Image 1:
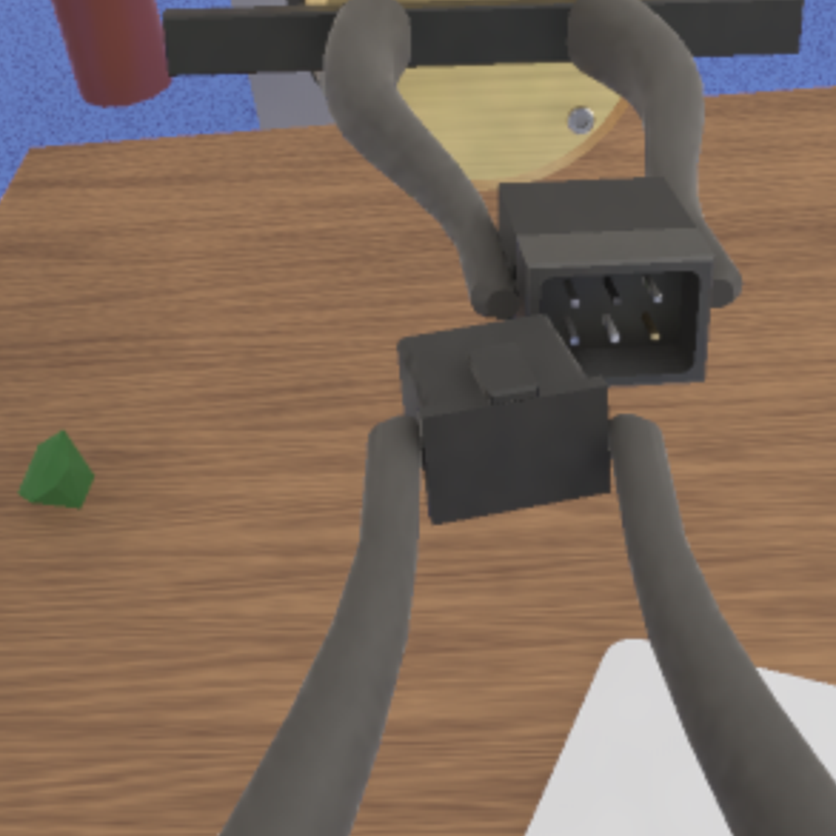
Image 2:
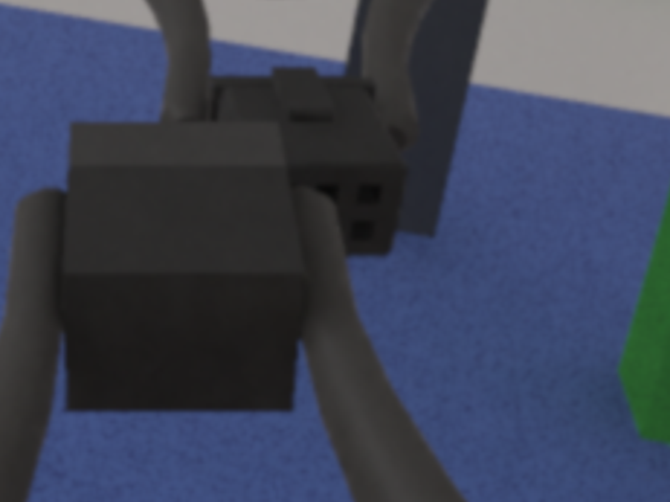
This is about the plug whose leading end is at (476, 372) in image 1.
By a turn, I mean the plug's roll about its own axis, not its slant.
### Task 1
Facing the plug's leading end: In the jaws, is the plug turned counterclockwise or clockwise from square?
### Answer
Clockwise
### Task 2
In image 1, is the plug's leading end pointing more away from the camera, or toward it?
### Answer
Away
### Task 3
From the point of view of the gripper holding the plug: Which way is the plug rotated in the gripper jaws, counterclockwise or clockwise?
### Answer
Counterclockwise
